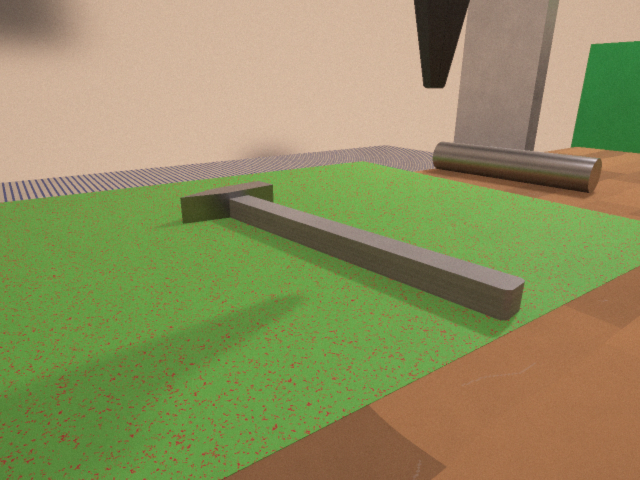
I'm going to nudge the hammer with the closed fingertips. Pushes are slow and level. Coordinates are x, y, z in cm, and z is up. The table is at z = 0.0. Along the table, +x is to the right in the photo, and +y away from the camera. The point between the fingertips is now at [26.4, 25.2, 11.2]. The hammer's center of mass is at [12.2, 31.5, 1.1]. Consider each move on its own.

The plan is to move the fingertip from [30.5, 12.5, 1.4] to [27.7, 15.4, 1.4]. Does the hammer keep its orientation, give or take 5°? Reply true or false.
true

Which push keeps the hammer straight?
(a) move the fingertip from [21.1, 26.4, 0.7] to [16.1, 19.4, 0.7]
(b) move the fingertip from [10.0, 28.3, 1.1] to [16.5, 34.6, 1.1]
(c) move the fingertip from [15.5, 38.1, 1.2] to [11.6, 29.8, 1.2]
(c)

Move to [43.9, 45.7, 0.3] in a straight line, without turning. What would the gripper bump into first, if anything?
The solid steel rod
